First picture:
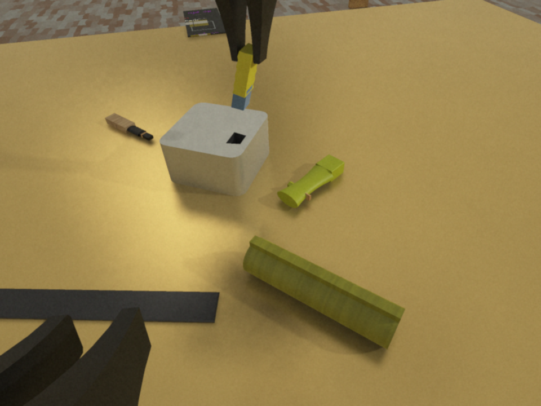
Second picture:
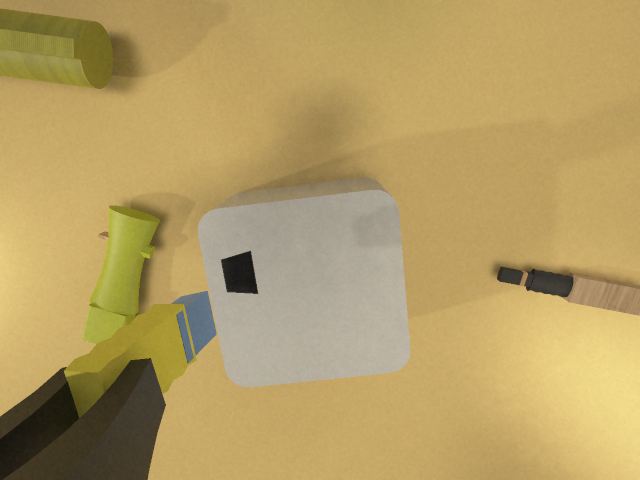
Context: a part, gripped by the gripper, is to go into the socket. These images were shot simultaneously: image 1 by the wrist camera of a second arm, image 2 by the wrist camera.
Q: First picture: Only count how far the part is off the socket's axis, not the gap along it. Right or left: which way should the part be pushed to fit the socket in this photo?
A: It should be pushed to the left.
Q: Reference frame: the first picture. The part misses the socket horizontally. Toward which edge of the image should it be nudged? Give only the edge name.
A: left
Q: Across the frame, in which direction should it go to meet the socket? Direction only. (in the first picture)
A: left
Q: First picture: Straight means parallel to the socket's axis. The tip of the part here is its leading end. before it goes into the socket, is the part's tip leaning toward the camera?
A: no
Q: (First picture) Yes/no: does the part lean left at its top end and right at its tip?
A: no
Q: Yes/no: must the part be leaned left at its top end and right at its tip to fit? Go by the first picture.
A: yes
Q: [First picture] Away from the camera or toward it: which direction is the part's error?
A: Toward the camera.
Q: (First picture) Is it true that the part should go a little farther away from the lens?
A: Yes
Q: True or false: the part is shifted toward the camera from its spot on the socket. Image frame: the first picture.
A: True
